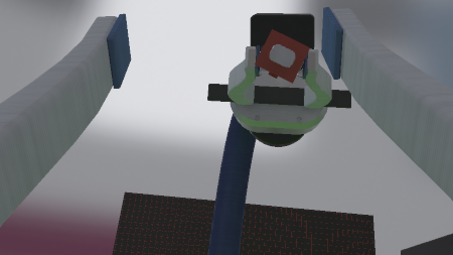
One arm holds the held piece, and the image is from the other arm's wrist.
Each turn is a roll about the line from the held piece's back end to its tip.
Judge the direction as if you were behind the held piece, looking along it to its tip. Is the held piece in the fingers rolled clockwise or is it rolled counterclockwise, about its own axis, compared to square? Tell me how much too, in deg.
counterclockwise, 24°

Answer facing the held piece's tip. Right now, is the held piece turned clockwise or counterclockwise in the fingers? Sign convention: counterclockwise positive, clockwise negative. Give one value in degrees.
-24
